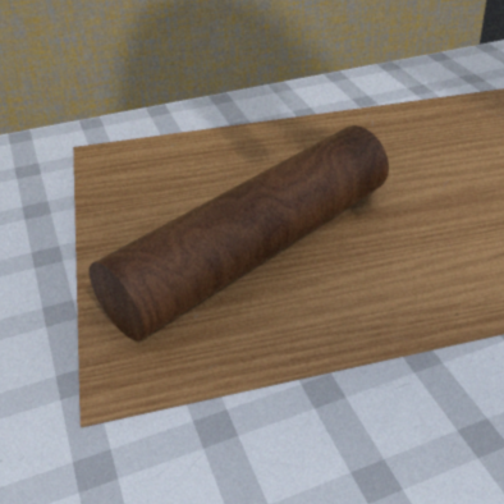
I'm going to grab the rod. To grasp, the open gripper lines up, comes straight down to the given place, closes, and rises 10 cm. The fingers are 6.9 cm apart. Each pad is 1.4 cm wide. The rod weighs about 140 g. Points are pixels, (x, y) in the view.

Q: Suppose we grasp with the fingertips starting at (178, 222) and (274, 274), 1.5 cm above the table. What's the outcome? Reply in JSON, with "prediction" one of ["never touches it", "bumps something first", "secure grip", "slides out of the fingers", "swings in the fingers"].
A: {"prediction": "secure grip"}
